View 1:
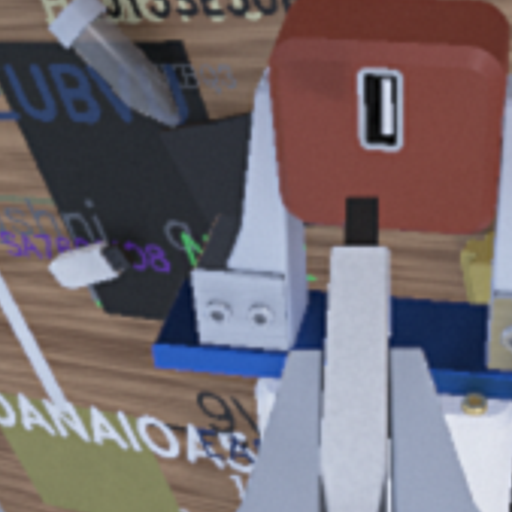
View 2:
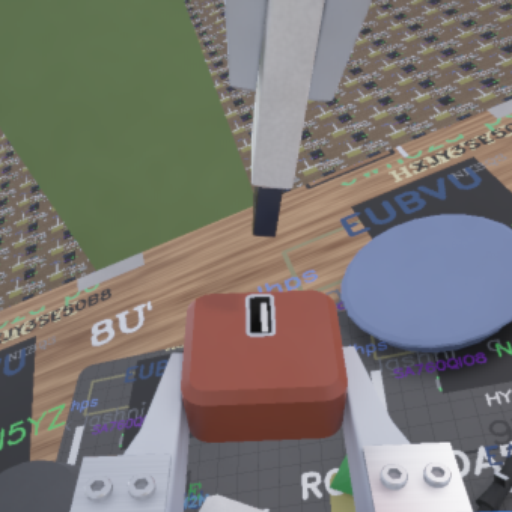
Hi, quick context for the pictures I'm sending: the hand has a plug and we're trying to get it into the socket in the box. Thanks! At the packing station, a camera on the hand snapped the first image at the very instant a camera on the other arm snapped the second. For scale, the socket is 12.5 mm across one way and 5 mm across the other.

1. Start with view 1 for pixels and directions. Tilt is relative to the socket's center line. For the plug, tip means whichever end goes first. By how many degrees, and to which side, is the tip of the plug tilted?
8° to the left
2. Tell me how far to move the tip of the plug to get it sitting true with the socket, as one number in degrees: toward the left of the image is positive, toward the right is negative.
-8°
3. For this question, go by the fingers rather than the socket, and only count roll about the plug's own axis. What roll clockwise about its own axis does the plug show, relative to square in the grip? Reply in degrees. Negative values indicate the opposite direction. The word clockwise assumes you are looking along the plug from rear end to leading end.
0
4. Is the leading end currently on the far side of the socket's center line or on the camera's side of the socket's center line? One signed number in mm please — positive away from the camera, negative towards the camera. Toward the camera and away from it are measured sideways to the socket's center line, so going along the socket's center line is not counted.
+1
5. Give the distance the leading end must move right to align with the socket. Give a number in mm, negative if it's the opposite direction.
-2
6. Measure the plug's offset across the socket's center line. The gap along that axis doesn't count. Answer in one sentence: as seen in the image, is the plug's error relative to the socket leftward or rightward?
Its error is rightward.
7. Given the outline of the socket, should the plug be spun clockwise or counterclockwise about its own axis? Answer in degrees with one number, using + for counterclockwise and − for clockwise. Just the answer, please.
+1
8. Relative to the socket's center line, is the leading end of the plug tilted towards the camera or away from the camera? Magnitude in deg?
Towards, 1 degree
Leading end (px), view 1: [362, 229]
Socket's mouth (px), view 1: [380, 110]
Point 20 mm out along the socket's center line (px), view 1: [360, 189]
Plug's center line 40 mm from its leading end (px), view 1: [355, 459]
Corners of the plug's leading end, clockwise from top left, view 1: [345, 195], [379, 195], [379, 262], [347, 262]
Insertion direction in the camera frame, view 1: [0.17, -0.72, 0.67]
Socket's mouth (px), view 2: [260, 314]
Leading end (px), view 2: [263, 218]
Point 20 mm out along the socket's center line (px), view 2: [257, 244]
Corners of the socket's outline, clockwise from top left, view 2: [249, 297], [270, 296], [272, 333], [250, 334]
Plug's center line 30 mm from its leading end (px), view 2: [284, 60]
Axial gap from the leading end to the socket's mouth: 27 mm
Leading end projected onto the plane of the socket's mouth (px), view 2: [266, 318]
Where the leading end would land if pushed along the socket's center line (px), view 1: [390, 118]
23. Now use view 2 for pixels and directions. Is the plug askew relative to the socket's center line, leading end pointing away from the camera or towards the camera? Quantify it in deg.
Away, 2 degrees
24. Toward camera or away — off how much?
1 mm toward the camera.
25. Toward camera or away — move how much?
1 mm away from the camera.
